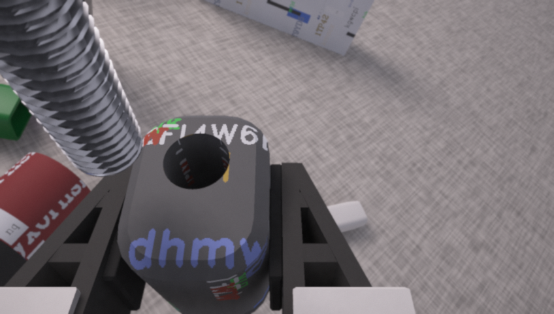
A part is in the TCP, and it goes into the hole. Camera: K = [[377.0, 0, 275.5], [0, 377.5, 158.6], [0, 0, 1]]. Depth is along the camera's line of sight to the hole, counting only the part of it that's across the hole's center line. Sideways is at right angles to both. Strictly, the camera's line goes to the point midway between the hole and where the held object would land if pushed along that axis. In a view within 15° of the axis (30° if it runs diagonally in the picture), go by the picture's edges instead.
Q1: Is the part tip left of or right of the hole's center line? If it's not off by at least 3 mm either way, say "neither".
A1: Left

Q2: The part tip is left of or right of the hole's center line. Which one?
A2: Left

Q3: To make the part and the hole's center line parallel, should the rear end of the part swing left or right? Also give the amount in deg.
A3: 2 deg left

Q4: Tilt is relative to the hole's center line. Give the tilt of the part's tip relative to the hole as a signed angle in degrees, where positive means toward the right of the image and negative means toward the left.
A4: -2°

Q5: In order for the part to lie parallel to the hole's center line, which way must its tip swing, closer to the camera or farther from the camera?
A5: Closer

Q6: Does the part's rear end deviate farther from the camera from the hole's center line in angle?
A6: No

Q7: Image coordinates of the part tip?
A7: [107, 147]

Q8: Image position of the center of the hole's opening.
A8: [196, 160]

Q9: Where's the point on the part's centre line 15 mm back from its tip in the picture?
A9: [64, 74]

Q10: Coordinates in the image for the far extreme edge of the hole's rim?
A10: [183, 136]

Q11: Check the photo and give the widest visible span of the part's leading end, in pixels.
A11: 73

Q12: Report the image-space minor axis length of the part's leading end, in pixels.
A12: 56

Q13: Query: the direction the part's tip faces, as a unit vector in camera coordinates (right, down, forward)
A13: [-0.08, 0.49, 0.87]

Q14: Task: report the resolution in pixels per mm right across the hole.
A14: 5.9

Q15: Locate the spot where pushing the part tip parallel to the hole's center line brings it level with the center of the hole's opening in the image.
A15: [132, 184]

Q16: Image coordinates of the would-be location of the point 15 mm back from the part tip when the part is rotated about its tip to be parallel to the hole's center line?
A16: [55, 68]
